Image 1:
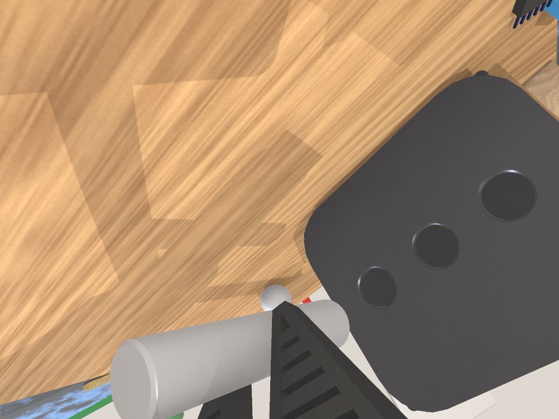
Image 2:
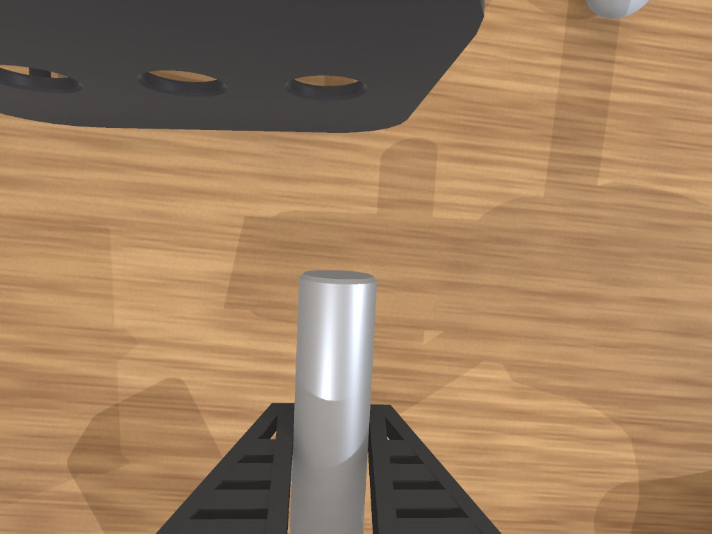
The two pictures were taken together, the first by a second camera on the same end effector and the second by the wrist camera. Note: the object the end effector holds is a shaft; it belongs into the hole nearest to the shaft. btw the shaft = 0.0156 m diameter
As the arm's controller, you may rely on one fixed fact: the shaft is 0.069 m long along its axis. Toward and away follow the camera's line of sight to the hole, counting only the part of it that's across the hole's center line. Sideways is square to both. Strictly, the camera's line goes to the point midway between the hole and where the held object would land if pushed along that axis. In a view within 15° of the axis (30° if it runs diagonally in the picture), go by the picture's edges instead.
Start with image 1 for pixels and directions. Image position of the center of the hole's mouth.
(376, 287)
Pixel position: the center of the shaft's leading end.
(329, 323)
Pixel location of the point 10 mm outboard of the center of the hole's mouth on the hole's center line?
(365, 291)
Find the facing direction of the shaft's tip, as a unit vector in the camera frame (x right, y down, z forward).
[0.63, 0.07, 0.78]
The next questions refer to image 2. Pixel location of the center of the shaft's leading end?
(338, 274)
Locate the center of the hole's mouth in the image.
(326, 89)
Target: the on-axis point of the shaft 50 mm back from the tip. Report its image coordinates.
(327, 507)
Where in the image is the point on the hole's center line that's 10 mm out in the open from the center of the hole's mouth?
(326, 138)
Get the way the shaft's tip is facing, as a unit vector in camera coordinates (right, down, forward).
[0.05, -0.99, -0.11]
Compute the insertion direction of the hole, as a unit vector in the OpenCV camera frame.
[0.00, -1.00, -0.08]
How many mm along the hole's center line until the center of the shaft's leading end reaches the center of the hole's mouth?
38 mm
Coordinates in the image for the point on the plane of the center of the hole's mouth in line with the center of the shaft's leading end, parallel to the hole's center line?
(338, 80)
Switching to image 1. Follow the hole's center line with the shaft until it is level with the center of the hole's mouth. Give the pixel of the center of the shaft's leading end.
(380, 303)
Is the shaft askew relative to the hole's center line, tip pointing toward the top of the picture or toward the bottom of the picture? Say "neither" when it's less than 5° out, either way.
neither
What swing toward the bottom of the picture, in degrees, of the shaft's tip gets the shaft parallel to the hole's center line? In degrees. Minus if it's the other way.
-3
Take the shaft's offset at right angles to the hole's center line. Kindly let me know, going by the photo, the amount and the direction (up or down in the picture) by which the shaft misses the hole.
Down, 6 mm
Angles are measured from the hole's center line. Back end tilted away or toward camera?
toward
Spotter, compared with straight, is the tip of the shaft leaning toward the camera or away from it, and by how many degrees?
Away from the camera, 2°
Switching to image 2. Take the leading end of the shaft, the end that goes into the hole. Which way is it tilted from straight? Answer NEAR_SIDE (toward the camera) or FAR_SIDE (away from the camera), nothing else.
NEAR_SIDE
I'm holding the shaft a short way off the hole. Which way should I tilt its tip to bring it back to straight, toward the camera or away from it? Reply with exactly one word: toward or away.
away
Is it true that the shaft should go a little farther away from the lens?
Yes
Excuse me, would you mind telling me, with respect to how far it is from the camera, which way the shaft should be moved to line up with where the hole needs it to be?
Farther from the camera
